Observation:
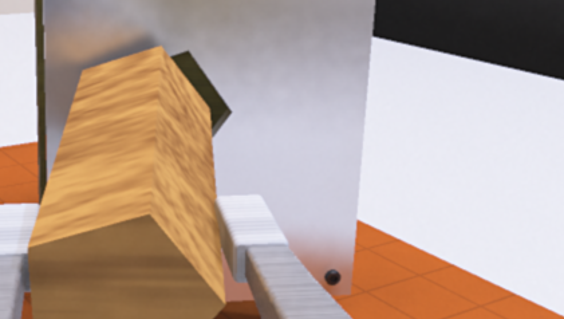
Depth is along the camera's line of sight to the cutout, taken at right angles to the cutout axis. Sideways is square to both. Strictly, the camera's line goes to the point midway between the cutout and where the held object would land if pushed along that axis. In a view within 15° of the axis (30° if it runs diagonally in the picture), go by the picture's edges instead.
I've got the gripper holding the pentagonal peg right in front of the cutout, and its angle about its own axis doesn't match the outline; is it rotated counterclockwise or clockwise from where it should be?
It's rotated 1.8° counterclockwise from where it should be.
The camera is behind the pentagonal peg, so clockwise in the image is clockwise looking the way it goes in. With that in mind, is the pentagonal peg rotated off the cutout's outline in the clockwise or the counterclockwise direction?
It's rotated off in the counterclockwise direction.
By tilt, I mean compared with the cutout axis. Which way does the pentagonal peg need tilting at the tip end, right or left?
Left
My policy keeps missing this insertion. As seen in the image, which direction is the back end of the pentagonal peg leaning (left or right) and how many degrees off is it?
Left, 12.8 degrees
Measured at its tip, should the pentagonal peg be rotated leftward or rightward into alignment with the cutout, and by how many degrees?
Leftward, 12.8°
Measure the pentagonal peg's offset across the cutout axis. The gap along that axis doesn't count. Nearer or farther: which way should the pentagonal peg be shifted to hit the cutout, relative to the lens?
Farther
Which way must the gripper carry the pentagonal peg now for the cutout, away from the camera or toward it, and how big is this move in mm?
Away from the camera, 6 mm.
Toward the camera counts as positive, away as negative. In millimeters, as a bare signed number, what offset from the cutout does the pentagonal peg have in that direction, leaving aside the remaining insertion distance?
6
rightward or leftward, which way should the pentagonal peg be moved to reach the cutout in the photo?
rightward
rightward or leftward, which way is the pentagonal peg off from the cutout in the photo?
leftward
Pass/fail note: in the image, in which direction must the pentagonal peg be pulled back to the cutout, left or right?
Right
